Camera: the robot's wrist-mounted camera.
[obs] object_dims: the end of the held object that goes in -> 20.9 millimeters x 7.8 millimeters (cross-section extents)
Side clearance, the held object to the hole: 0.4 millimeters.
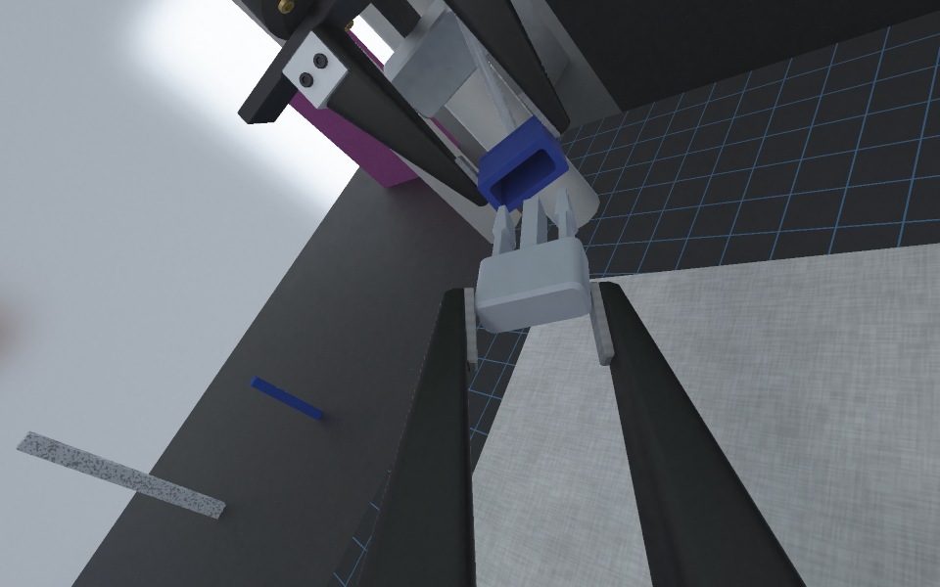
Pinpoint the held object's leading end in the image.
[535, 208]

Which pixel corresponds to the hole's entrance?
[522, 178]

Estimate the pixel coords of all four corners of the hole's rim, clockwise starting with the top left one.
[487, 189], [542, 146], [558, 167], [503, 208]

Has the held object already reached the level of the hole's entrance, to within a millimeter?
no

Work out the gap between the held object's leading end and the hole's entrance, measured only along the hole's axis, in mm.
26.9 mm

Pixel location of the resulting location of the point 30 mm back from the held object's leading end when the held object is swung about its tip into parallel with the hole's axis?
[545, 265]

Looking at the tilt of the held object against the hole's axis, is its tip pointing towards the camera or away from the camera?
towards

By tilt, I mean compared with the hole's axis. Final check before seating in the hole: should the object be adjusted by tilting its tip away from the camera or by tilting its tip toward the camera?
It should be adjusted by tilting its tip 10° away from the camera.

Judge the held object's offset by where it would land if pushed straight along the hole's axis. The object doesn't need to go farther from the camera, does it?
Yes, it does.

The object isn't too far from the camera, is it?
No, it isn't.

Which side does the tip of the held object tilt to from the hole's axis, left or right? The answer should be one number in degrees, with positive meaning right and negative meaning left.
7

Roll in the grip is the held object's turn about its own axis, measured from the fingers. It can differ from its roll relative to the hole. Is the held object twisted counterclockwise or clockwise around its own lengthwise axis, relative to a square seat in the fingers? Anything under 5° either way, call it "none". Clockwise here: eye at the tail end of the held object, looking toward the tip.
counterclockwise

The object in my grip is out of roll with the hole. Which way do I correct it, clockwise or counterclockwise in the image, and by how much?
Counterclockwise, by 17°.

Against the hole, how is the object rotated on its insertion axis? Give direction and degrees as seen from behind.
Clockwise 17°
